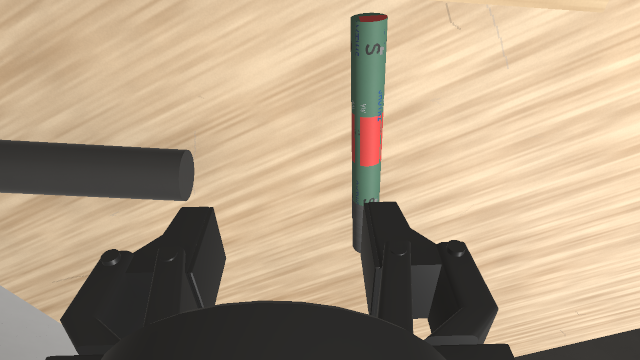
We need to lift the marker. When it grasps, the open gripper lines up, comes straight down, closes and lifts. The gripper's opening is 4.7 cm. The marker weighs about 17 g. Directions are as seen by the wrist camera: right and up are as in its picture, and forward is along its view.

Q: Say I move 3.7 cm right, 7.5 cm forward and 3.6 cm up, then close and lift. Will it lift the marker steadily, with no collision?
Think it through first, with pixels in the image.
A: Open fingertips: [327, 145] and [415, 142]
Their height above the table: 0.7 cm
Way in: clear.
The fingers overlap it by 0.9 cm from their tips.
Width at the pads: 1.5 cm
Once gripped, the pads press on it head-on.
Weight: about 17 g
Center of mass: [366, 154], 0.6 cm horizontally from the middle of where it's gripped
The pads can hold that.
Answer: Yes.
